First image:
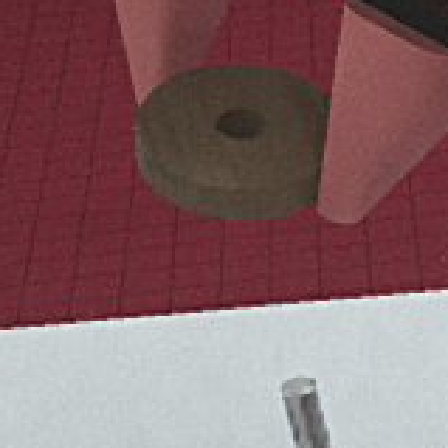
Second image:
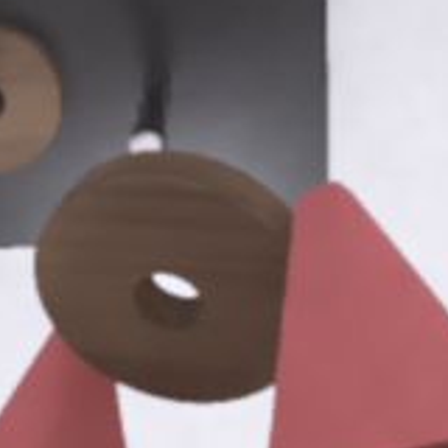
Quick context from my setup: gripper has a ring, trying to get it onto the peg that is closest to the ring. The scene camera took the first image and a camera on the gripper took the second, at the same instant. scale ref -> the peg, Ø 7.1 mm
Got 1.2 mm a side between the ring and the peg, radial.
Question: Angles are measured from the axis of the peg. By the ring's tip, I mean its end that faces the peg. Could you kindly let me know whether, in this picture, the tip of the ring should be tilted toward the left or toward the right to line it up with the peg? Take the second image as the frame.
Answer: The tip should be tilted toward the left.
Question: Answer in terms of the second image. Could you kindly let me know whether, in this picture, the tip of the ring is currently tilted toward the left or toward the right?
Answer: The tip is tilted toward the right.
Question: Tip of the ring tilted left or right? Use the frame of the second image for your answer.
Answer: Right
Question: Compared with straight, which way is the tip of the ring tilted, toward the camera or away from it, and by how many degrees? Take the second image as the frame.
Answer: Toward the camera, 13°
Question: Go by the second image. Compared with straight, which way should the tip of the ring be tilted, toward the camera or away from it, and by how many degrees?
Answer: Away from the camera, 13°
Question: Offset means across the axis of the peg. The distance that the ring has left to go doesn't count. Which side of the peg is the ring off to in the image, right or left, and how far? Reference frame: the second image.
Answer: Right, 7 mm
